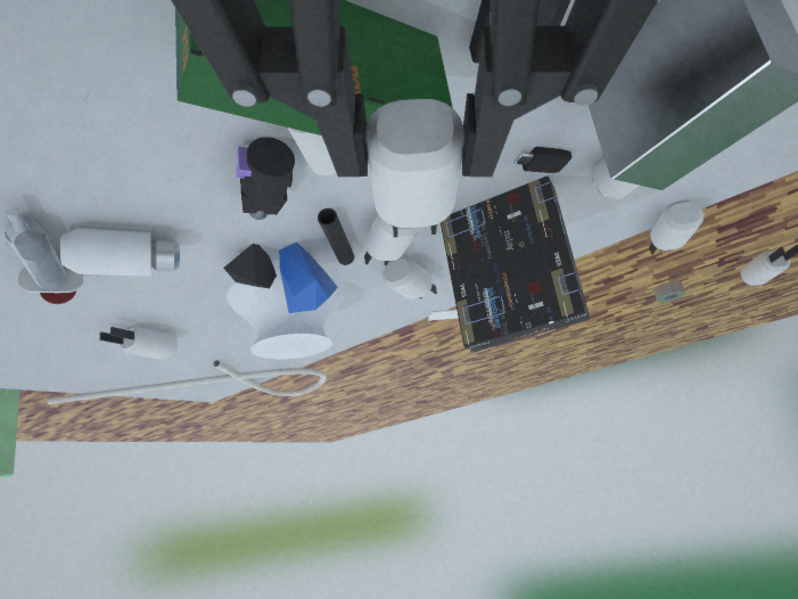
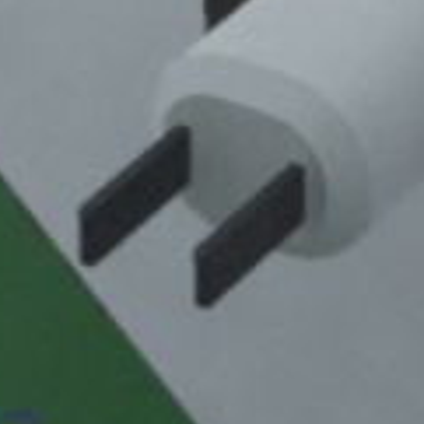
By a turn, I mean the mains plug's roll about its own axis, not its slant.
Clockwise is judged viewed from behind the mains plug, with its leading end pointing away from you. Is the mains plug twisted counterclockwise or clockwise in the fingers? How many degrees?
counterclockwise, 5°
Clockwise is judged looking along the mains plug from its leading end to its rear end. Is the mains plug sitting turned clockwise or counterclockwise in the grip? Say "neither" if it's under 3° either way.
clockwise
